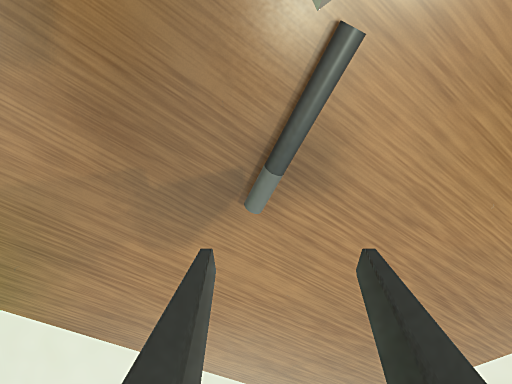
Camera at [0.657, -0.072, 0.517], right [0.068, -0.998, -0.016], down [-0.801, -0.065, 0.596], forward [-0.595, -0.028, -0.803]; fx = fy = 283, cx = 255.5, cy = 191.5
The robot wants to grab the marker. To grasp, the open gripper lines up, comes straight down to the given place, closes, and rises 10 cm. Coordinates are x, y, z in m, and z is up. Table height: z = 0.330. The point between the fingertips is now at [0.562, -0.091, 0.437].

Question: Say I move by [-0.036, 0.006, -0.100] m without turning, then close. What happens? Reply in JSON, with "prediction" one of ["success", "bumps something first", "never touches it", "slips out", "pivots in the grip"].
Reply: {"prediction": "success"}

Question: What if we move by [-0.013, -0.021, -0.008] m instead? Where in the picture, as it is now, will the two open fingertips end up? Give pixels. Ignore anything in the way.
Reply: [260, 265] and [389, 265]

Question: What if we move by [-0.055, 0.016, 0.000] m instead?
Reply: [186, 324] and [300, 325]

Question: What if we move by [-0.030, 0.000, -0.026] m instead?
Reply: [221, 258] and [330, 258]
